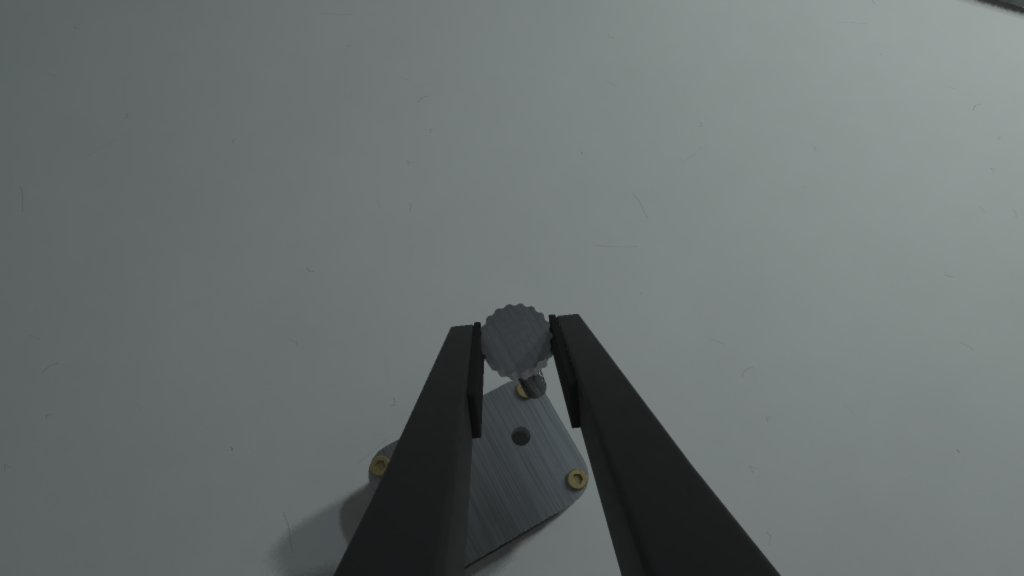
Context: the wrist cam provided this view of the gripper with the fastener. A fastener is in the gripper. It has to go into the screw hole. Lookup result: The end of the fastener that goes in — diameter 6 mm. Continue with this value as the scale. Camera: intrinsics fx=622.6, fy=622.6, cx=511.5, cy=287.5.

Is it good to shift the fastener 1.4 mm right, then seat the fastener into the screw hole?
Not yet. That move goes the wrong way. Swing the fastener's rear end 9° right, pivoting on its tip. Move the fastener 1.4 mm left. Then slide it straight in.
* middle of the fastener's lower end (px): (535,387)
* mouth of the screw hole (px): (520,436)
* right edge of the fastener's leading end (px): (546,387)
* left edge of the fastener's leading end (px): (523,387)
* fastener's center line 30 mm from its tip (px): (520,351)
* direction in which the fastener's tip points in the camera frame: [0.13, 0.40, 0.91]
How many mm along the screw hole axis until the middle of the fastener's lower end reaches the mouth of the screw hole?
Unclear when looking along the axis: about 44 to 67 mm. A side view would settle it.
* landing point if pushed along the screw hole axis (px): (524,437)
